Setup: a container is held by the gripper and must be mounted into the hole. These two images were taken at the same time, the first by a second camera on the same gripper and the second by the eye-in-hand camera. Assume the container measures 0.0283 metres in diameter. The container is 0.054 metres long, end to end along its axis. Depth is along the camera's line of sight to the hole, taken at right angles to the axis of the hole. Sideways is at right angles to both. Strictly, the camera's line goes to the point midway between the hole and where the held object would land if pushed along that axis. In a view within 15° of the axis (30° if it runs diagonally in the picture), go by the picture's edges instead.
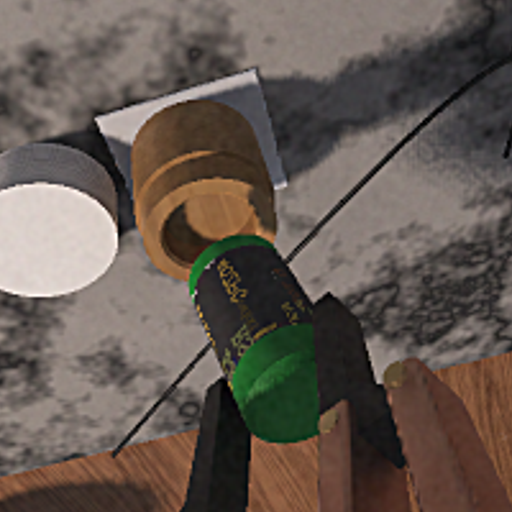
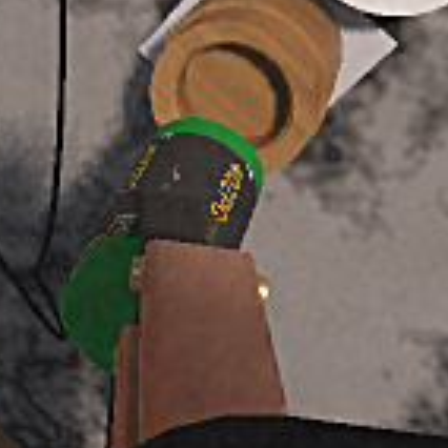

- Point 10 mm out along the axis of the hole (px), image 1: x=215, y=253
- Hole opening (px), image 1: x=211, y=233
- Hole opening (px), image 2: x=230, y=101
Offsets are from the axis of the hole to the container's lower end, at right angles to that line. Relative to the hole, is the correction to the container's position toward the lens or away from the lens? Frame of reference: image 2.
Toward the lens
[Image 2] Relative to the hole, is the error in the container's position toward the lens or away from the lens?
Away from the lens
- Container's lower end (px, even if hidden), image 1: x=233, y=271
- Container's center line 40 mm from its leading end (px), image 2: x=149, y=281
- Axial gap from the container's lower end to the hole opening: 24 mm
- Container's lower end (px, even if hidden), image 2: x=207, y=162
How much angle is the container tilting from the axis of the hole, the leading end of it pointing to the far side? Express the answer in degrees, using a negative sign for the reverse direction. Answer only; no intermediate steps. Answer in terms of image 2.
-11.3
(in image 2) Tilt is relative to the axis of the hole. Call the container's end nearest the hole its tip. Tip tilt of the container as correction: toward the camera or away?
As correction, the tip should be tilted 11.3° away from the camera.
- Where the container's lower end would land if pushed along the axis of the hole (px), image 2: x=230, y=123
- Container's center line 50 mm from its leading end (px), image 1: x=298, y=390
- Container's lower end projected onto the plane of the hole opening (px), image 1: x=221, y=220
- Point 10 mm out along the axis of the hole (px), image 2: x=221, y=116
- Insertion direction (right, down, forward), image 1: [-0.21, -0.55, 0.81]
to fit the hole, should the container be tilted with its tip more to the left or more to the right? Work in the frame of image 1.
right
